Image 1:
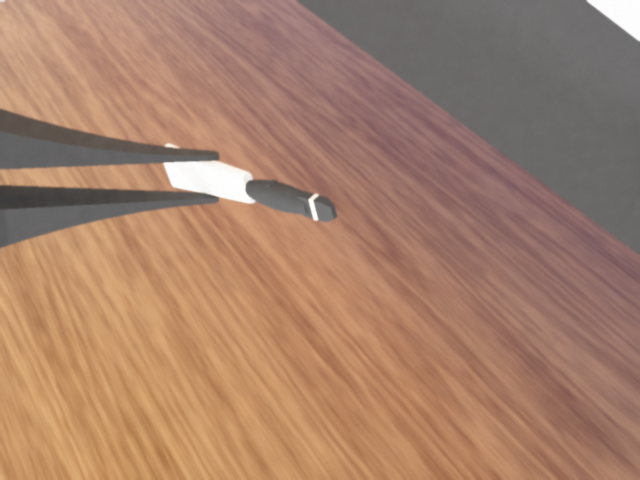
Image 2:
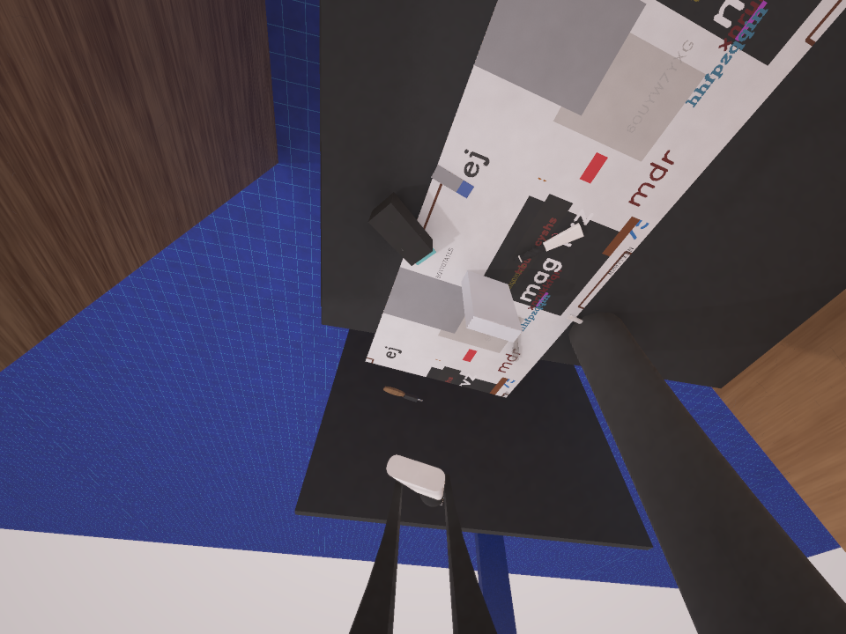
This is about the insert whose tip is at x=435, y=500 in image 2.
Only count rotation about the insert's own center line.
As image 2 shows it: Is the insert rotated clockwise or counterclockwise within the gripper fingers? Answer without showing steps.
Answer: Clockwise

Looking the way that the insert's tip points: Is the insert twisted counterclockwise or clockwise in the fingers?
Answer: Clockwise

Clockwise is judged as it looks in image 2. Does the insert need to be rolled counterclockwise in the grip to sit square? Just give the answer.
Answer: Yes
